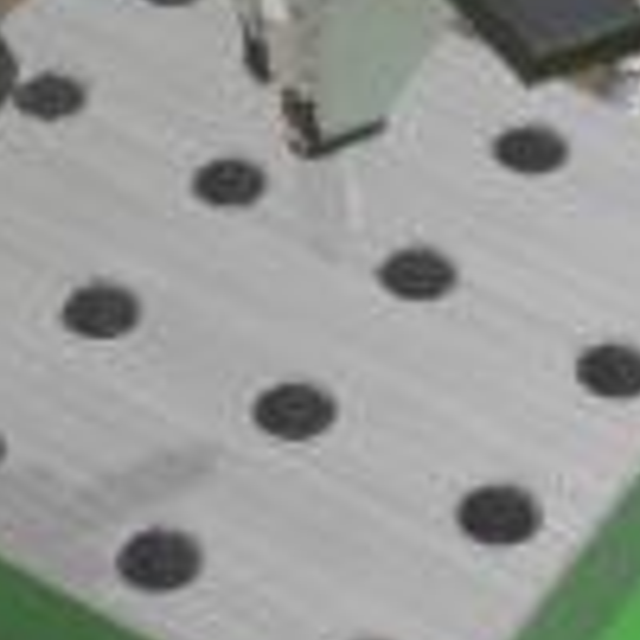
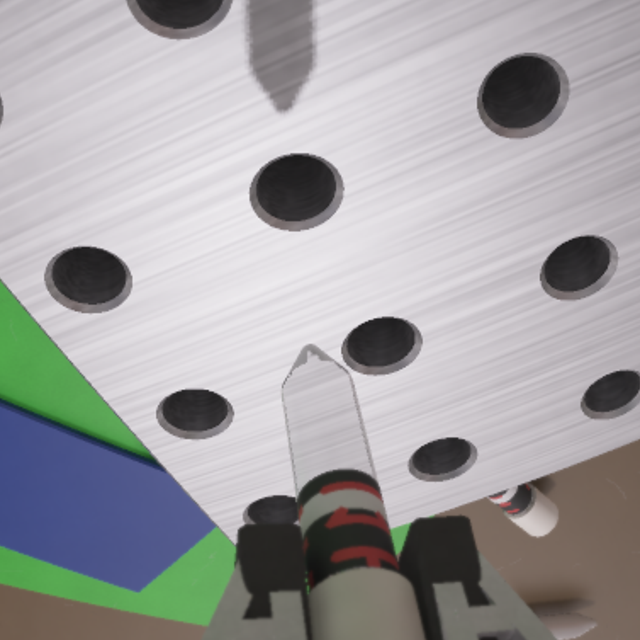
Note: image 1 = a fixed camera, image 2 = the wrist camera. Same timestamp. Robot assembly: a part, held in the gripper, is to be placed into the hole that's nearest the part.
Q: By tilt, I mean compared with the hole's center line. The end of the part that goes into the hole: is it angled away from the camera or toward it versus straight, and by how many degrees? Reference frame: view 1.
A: Away from the camera, 4°
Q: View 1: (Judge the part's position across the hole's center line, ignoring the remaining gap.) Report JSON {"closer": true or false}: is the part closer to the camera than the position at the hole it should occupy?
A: {"closer": false}
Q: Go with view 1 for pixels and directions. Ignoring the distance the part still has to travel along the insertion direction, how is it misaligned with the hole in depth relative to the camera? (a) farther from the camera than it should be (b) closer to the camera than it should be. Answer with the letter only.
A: a
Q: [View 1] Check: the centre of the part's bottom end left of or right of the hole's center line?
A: right
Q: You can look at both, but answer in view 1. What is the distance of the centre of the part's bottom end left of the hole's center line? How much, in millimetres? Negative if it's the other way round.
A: -4
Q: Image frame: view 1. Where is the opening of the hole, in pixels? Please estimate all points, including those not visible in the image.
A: (293, 406)
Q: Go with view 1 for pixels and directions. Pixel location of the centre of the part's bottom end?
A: (332, 264)
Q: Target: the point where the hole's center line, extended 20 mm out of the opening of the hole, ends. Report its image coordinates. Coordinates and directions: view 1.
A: (300, 310)
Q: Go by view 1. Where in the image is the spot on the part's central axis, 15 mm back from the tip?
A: (323, 192)
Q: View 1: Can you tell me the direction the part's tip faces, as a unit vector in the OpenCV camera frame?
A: [0.09, 0.80, 0.59]
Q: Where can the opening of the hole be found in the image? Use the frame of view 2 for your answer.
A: (296, 193)
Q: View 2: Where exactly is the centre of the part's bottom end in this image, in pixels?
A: (309, 350)
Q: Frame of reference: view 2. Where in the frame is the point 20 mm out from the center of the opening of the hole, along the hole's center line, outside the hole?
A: (310, 282)
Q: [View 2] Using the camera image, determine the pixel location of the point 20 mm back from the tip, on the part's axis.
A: (331, 457)
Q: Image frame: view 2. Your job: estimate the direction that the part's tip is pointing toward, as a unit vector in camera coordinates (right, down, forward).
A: [0.00, -0.47, 0.88]
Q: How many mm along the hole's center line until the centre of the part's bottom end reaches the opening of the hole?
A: 28 mm
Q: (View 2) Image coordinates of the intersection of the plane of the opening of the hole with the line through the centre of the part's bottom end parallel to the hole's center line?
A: (292, 219)
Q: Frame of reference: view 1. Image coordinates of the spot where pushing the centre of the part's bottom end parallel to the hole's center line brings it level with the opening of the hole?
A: (322, 397)
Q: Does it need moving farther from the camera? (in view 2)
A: No.
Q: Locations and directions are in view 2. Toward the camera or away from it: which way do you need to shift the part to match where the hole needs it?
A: Toward
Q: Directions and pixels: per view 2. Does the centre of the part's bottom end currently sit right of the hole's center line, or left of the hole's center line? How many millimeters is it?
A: 1 mm left
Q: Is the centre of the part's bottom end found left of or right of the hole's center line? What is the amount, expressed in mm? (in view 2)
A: 1 mm left
